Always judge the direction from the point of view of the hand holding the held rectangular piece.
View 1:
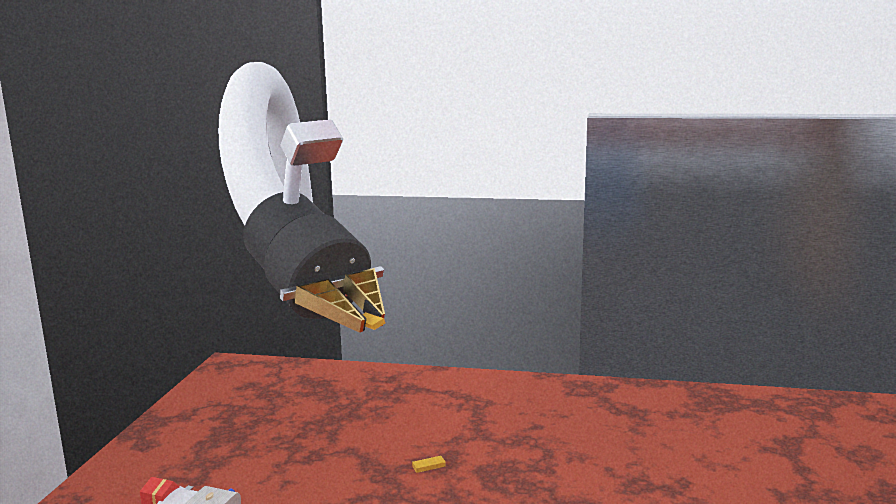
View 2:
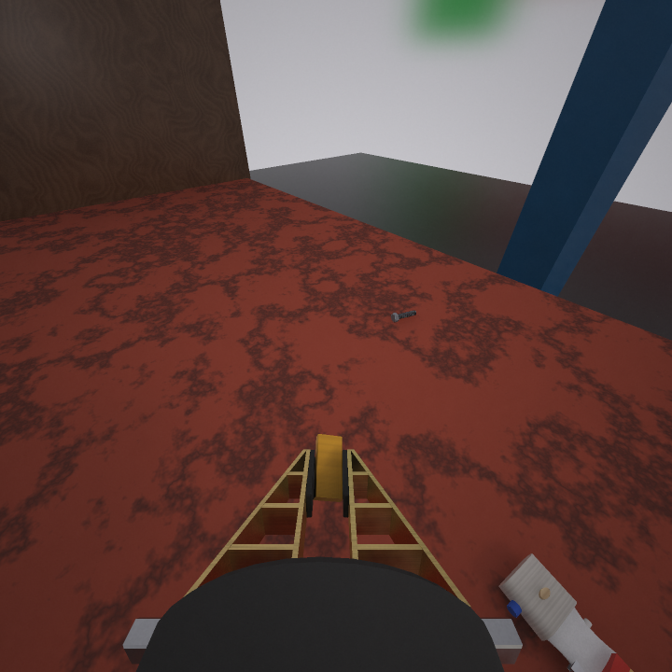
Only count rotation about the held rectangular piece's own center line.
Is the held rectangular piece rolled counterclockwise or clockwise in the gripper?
clockwise
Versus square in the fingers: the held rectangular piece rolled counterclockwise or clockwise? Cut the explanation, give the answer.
clockwise
